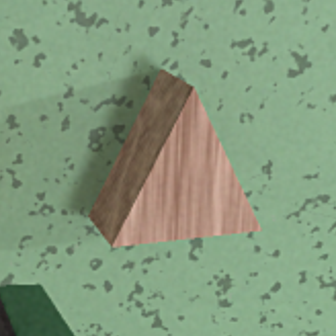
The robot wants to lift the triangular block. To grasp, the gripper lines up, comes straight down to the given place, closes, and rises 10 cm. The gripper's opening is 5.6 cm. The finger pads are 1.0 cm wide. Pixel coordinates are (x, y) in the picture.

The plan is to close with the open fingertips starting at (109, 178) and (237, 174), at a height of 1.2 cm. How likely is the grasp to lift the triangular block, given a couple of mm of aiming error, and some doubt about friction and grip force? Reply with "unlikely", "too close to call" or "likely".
too close to call
